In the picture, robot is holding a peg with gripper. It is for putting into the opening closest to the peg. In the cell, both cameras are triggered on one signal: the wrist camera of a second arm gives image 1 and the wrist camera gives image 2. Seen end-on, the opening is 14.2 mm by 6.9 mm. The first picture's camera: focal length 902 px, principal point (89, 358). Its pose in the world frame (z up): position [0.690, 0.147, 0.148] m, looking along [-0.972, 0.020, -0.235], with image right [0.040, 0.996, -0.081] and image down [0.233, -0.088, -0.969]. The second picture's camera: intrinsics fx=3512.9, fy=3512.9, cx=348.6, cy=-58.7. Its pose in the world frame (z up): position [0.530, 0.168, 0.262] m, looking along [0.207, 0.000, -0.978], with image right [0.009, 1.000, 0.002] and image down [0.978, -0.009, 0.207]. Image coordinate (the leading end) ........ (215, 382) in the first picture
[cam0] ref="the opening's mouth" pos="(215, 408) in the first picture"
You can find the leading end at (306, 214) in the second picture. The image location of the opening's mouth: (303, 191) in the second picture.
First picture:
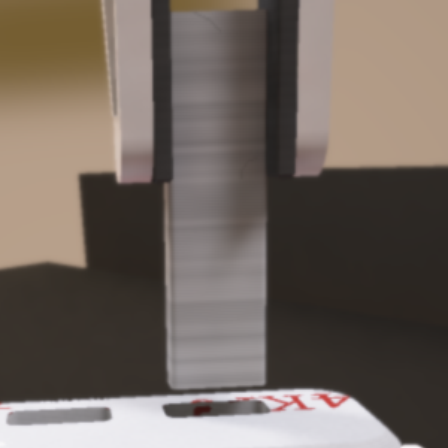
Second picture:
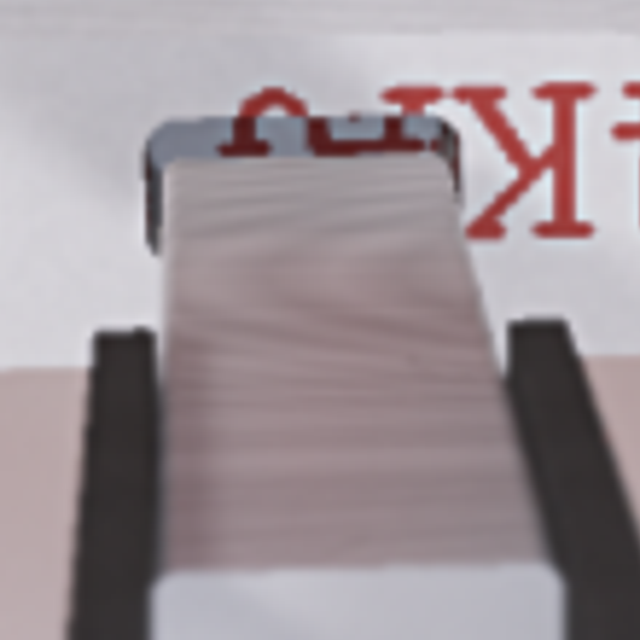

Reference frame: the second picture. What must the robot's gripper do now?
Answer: It's lined up and straight, so push it straight in.
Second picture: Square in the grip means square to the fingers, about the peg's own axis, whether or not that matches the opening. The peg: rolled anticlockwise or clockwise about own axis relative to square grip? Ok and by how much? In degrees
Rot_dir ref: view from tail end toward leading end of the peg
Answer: 0 degrees
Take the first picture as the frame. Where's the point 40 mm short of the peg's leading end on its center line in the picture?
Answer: (214, 70)
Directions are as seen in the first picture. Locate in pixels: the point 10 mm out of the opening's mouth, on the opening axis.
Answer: (215, 336)
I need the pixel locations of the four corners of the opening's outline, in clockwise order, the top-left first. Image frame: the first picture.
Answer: (160, 403), (261, 398), (273, 413), (166, 418)
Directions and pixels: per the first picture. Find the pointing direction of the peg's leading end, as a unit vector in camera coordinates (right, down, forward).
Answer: [0.04, 0.97, 0.24]
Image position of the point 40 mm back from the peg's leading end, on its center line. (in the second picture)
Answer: (348, 566)
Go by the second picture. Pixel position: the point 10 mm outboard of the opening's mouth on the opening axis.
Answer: (311, 257)
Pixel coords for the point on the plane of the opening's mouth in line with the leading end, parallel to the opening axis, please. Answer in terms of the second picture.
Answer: (303, 191)
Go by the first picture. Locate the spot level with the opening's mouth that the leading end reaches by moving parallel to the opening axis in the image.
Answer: (215, 408)
